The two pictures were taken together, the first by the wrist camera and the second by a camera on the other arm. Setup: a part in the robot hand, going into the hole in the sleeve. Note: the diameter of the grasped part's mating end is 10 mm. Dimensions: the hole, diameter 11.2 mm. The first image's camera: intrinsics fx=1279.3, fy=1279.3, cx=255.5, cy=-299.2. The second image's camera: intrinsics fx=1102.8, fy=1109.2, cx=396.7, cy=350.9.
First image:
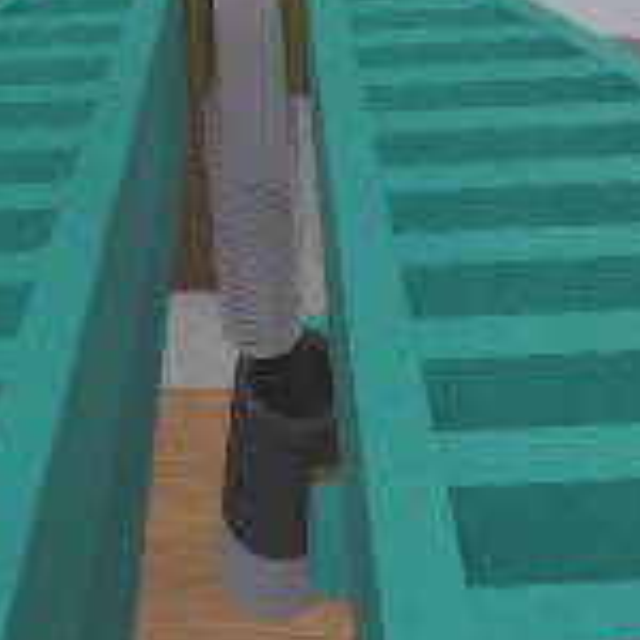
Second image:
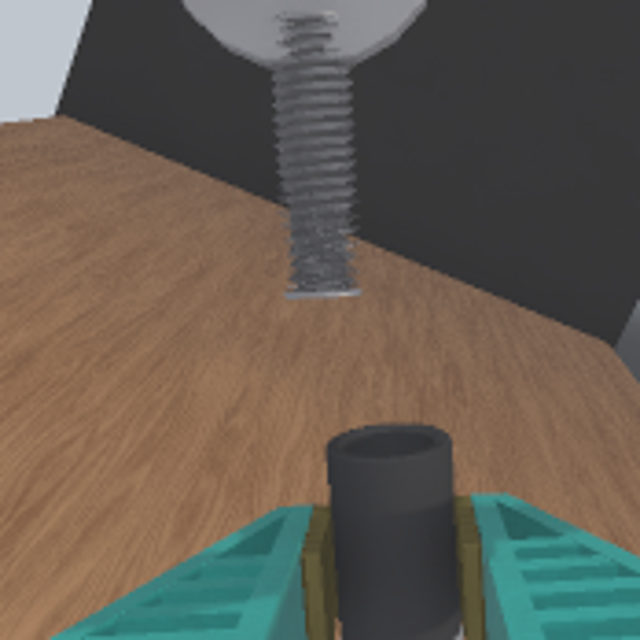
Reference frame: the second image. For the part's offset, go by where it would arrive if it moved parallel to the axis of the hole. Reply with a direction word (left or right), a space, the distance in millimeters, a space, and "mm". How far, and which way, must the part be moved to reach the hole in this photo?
right 6.6 mm
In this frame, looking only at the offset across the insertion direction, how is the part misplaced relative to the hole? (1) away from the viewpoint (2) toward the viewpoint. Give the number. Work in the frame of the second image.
1
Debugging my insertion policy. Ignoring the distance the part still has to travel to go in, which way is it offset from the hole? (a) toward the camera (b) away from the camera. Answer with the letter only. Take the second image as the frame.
b
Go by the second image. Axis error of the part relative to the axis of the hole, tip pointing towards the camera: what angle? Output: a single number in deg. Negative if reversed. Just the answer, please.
7
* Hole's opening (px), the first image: x=295, y=374
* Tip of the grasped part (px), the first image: x=263, y=323
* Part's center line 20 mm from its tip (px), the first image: x=255, y=189
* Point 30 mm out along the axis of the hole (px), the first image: x=318, y=191
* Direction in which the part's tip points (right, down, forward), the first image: [0.05, 0.92, 0.39]
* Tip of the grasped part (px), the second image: x=323, y=296
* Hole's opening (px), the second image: x=388, y=439
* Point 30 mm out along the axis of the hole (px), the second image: x=371, y=188
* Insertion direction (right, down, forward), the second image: [0.06, 0.98, 0.21]
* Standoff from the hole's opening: 16.9 mm
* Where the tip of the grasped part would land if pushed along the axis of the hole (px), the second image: x=333, y=429
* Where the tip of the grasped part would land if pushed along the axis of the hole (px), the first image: x=252, y=425
